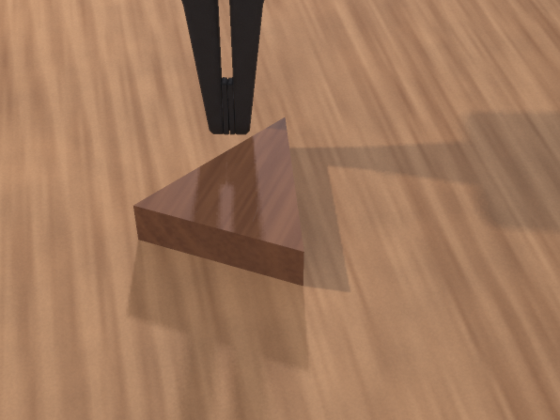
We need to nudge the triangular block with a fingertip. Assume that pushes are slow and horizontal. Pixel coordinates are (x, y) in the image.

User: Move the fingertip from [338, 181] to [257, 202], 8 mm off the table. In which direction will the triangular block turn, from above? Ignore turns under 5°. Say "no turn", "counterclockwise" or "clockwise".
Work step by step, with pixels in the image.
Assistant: In the image, it goes mostly left.
The center of mass is at [242, 205].
The push's line passes through the center of mass.
Pushing left, through the center of mass, slides it with almost no turn.
Answer: no turn
